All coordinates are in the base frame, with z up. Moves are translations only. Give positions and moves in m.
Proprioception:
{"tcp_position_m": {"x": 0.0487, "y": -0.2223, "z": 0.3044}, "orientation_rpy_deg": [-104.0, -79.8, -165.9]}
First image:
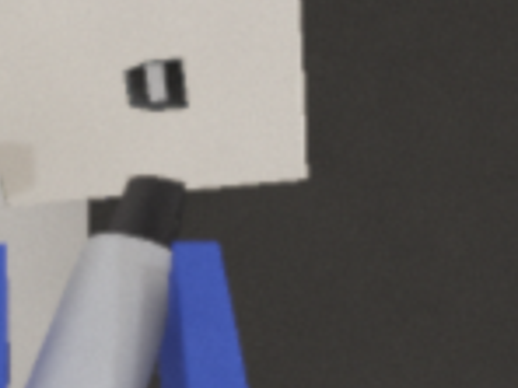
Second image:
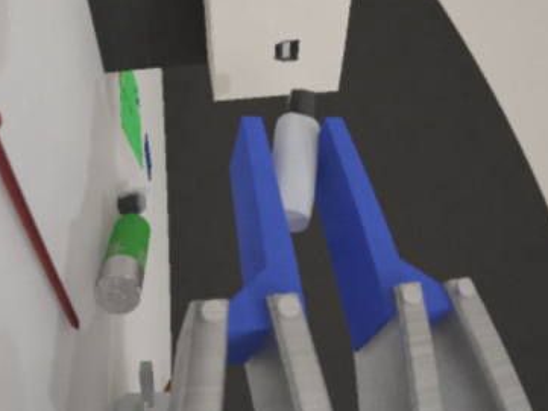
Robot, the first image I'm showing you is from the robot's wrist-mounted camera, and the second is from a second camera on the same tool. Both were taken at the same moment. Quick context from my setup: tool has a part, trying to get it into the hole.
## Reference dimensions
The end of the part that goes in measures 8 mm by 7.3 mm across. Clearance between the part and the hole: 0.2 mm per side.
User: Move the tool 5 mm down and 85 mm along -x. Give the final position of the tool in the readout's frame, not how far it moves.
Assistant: {"x": -0.0363, "y": -0.2223, "z": 0.2994}
